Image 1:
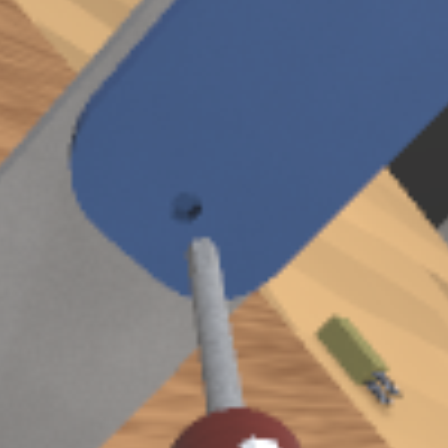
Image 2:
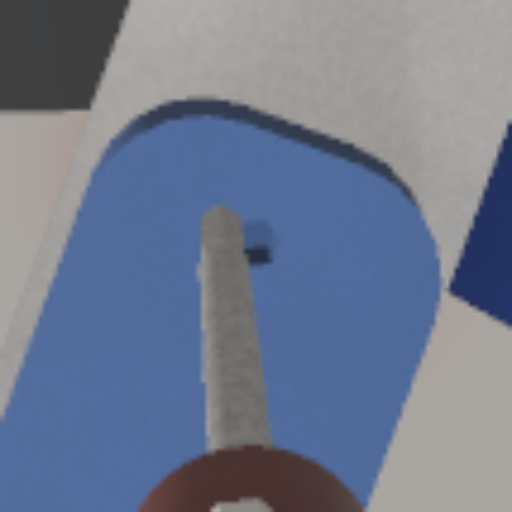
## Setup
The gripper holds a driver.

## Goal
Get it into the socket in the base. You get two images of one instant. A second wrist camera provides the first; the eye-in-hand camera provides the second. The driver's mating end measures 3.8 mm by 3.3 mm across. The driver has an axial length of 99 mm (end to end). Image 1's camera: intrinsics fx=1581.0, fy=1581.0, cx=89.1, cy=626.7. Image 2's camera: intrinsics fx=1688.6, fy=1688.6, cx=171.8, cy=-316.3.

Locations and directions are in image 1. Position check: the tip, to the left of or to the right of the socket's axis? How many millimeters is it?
1 mm right
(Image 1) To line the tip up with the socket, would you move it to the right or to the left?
left
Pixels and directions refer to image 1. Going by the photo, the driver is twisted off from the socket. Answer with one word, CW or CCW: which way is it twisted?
CCW
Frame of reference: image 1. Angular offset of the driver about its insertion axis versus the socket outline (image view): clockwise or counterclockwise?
counterclockwise
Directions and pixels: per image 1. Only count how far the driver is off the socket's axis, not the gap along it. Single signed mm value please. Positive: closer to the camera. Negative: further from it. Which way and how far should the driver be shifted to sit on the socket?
4
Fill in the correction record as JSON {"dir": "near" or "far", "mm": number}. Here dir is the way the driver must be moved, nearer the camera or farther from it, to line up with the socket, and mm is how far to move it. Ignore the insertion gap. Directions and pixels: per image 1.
{"dir": "near", "mm": 4}
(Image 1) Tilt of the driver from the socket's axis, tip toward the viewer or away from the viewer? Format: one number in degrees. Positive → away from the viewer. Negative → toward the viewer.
0
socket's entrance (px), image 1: [185, 208]
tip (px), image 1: [201, 250]
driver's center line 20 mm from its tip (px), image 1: [211, 318]
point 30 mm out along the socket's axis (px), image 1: [199, 308]
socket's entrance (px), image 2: [255, 243]
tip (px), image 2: [220, 226]
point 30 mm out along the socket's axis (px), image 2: [277, 392]
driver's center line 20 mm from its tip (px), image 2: [228, 317]
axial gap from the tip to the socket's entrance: 4 mm
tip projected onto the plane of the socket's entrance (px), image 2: [218, 209]
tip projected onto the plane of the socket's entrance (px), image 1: [199, 237]
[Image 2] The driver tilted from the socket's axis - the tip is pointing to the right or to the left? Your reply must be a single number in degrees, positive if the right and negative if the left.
0
